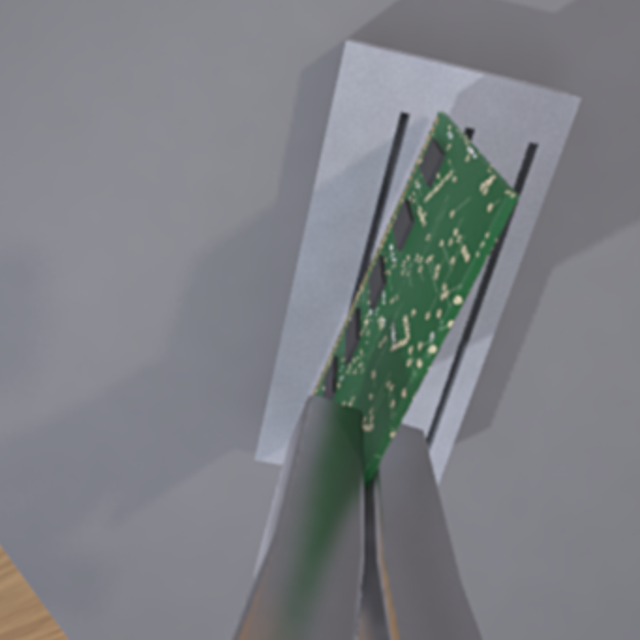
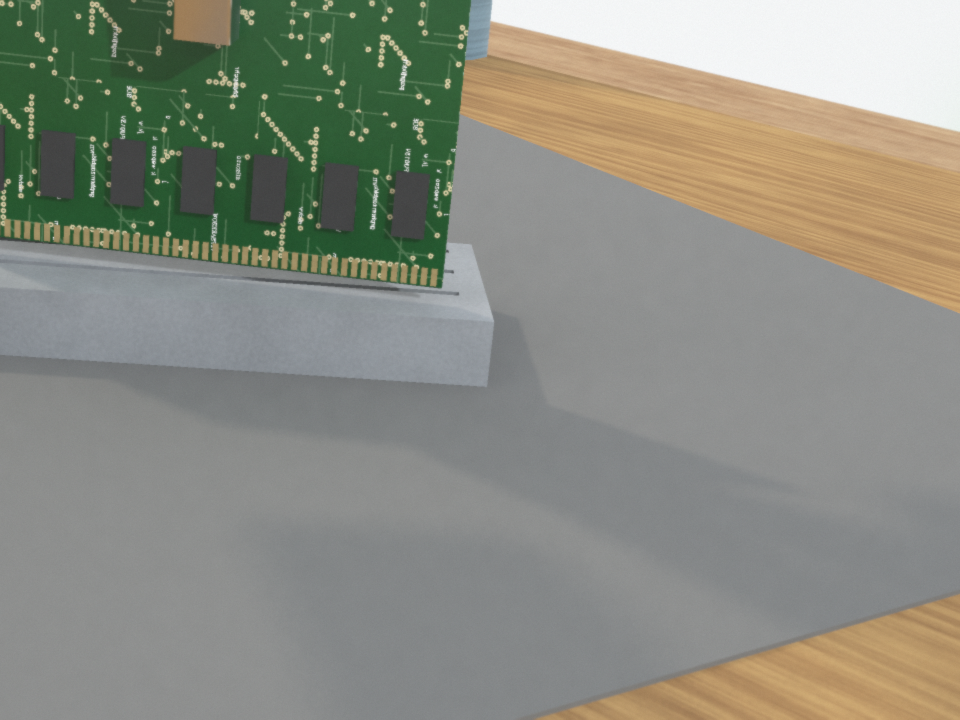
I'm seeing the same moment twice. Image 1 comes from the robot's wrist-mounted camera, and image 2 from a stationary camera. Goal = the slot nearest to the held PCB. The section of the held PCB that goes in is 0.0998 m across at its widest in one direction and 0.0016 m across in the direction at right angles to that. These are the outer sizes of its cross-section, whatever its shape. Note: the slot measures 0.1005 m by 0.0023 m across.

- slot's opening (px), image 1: (354, 304)
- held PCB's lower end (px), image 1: (358, 298)
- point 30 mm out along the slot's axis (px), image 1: (354, 378)
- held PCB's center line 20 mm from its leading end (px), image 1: (358, 345)
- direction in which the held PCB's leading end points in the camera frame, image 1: [0.00, -0.34, 0.94]
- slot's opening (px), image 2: (211, 276)
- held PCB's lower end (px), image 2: (195, 259)
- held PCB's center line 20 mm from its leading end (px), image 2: (200, 162)
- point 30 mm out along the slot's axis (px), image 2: (220, 130)
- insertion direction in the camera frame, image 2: [-0.10, 0.94, 0.33]
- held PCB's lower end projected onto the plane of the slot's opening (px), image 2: (194, 274)
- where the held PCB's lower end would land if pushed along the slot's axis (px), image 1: (358, 292)
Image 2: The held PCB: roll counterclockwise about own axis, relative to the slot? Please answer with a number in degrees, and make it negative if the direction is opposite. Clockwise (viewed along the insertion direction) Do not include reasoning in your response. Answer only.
-8.4
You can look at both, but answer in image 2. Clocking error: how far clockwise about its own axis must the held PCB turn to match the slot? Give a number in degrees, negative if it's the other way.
-8.4
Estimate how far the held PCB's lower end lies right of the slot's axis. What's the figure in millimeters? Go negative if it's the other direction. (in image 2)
-3.5
